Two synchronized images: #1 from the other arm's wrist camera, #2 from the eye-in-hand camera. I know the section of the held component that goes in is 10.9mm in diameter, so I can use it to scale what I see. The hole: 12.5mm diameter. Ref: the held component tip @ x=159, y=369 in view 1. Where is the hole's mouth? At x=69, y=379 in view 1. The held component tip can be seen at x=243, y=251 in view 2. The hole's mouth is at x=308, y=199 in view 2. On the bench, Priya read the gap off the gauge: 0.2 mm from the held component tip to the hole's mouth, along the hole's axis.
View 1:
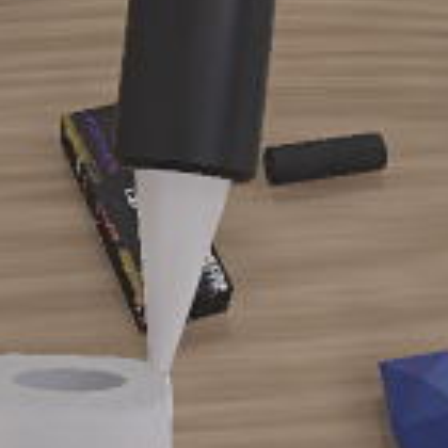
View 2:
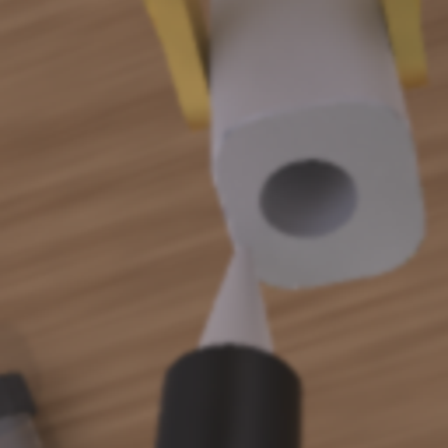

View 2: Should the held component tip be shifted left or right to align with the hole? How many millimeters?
Right, 9 mm
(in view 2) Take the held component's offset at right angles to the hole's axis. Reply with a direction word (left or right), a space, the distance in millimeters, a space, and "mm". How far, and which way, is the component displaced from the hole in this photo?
left 9 mm
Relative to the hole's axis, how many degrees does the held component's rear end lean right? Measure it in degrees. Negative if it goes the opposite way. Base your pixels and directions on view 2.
-5
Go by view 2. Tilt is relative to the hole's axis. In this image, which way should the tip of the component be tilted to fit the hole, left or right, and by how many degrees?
Left, 5 degrees
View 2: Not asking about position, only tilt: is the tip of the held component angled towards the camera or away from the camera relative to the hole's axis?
Towards
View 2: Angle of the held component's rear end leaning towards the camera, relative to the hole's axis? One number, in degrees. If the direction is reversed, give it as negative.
-4
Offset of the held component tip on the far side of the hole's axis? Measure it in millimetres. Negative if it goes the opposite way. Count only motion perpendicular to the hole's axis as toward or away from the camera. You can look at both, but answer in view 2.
7
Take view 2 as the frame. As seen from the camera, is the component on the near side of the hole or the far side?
far
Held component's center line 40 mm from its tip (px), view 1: x=200, y=18
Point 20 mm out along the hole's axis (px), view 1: x=73, y=192
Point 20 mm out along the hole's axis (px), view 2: x=320, y=310
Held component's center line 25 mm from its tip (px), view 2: x=231, y=404
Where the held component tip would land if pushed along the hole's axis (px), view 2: x=243, y=250
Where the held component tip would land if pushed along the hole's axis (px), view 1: x=159, y=371
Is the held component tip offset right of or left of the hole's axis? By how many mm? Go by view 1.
Right, 10 mm
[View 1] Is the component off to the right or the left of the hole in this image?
The right
